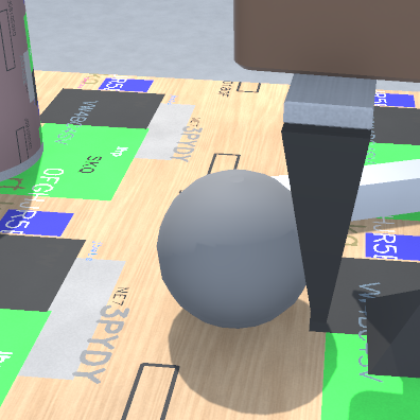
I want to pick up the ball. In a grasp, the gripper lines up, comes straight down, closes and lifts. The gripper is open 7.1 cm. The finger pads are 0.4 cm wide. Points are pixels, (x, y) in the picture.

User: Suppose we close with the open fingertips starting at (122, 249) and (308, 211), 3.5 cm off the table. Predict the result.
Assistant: It's held firmly, and lifts cleanly.
